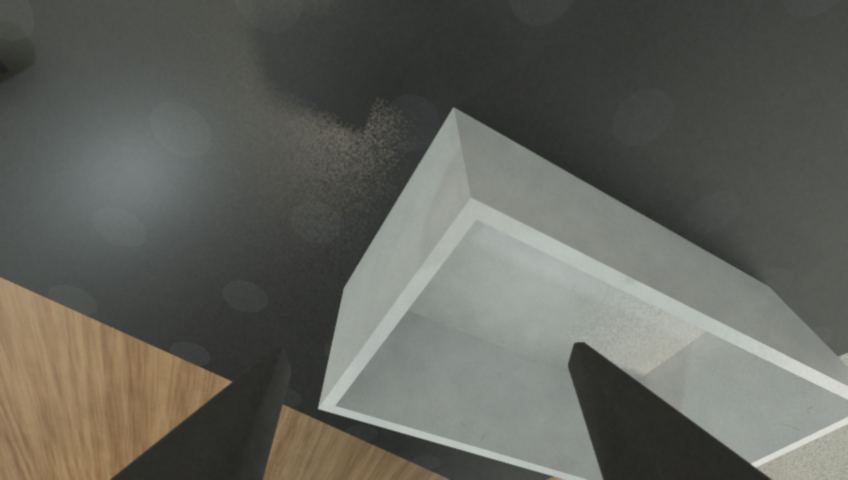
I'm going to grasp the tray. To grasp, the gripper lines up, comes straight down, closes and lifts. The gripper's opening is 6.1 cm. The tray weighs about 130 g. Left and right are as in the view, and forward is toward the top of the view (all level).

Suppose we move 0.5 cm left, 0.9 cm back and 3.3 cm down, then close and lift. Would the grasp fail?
No

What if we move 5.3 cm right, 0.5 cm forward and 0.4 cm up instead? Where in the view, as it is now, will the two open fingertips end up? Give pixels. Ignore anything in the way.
[538, 357] and [840, 351]

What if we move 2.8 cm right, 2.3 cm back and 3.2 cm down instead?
[418, 321] and [616, 317]
